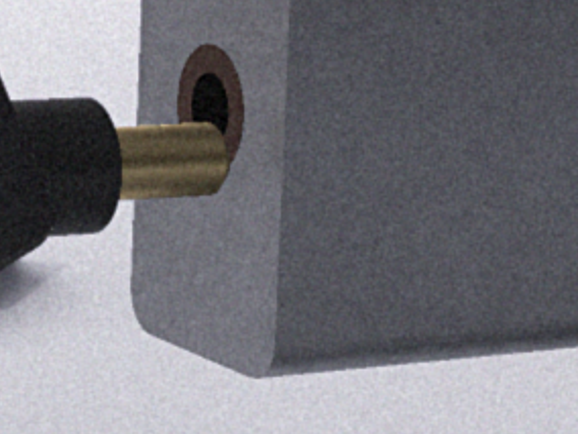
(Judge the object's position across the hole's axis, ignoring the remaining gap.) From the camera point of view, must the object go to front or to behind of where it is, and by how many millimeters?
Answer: To behind, 6.7 mm
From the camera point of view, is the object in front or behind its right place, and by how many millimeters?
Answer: In front, 6.7 mm
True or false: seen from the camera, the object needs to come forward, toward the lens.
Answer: False
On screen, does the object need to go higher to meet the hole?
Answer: Yes
